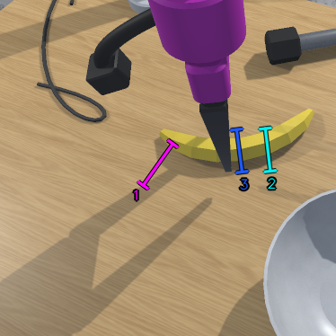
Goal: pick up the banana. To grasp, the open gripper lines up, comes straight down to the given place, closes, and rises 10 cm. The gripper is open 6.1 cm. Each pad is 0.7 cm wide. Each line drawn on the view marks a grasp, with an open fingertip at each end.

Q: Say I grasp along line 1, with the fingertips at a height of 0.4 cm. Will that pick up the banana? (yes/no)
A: no
